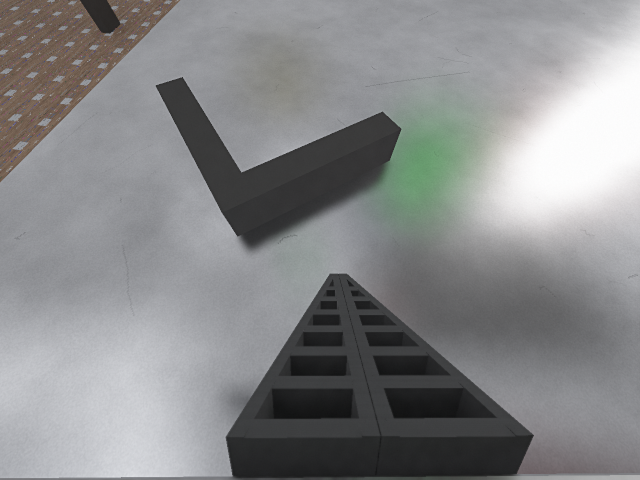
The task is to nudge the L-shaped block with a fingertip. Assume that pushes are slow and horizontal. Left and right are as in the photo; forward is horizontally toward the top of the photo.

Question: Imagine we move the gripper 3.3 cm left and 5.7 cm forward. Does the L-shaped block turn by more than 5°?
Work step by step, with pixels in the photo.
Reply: The push goes from (338, 282) to (276, 184).
In the photo, it goes mostly up.
The center of mass is at (260, 157). Projected to the push's height, it's at (262, 164).
The push's line passes through the center of mass.
Pushing up, through the center of mass, slides it with almost no turn.
Answer: No
